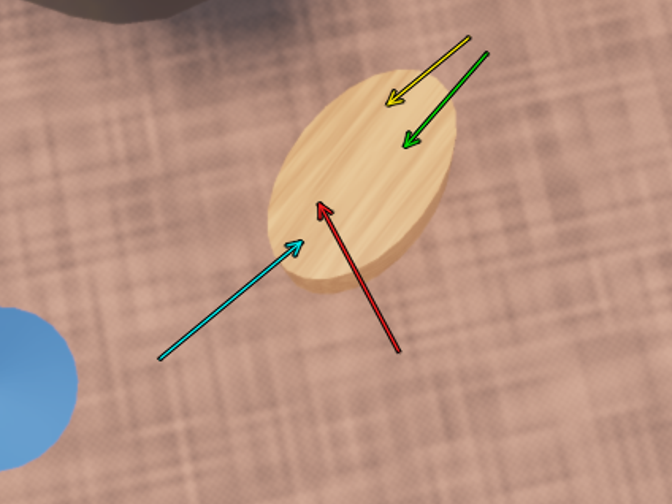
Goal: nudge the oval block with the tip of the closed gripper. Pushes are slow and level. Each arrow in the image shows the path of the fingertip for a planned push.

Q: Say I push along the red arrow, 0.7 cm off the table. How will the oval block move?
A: It slides, and turns clockwise by about 45° (seen from above).

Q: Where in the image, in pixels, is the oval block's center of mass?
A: (364, 185)

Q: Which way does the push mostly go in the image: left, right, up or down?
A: up

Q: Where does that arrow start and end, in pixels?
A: From (398, 351) to (319, 204)
